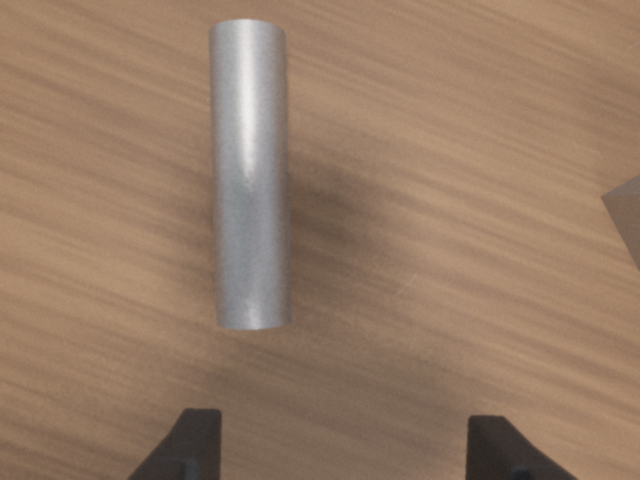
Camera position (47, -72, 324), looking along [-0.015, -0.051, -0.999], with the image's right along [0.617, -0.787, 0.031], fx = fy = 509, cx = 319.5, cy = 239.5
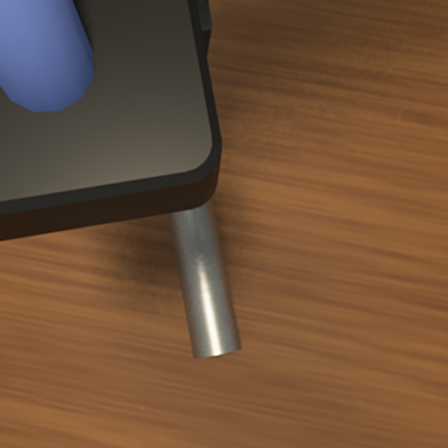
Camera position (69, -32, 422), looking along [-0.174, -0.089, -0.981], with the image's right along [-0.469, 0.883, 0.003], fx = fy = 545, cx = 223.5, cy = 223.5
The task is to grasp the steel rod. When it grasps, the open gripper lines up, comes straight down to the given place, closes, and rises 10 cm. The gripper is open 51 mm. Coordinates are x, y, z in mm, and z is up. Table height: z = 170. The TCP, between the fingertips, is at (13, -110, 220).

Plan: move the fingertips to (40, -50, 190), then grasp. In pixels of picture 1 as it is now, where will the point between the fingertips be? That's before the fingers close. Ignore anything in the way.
(218, 188)

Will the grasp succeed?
No

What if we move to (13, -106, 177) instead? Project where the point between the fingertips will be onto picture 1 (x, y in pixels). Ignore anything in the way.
(320, 382)
